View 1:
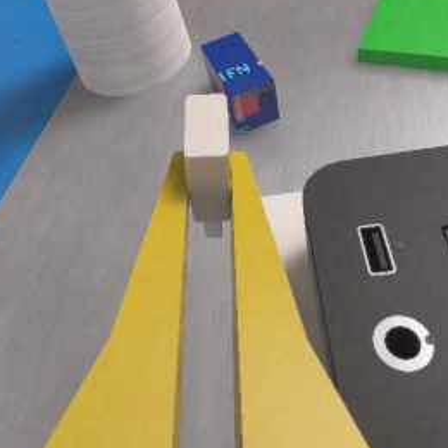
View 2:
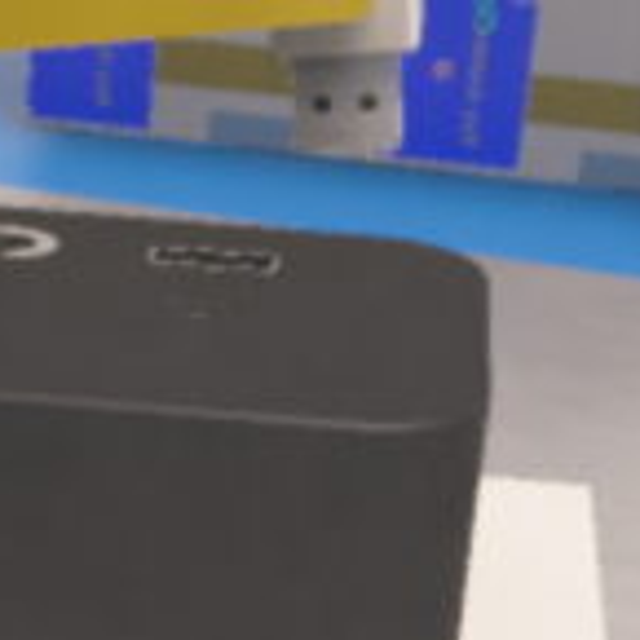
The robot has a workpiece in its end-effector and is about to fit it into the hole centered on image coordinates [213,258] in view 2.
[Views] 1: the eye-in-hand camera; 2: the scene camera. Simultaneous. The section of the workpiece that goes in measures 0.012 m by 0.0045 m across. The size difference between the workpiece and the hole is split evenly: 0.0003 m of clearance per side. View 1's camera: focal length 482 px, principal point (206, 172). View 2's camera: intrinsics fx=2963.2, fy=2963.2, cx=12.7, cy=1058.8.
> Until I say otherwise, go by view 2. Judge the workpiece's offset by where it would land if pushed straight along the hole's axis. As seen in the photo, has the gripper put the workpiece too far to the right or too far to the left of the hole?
It has put it too far to the right.

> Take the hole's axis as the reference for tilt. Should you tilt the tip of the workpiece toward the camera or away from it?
toward

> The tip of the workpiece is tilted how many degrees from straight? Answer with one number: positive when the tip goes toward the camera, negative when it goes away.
-9°

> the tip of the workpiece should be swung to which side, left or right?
left

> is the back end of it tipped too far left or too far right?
left

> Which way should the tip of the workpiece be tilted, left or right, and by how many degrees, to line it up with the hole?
Left, 7 degrees

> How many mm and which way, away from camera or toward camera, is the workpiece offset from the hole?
37.5 mm away from the camera.

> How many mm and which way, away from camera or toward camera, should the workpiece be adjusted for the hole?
37.5 mm toward the camera.

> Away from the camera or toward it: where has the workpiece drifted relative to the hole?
Away from it
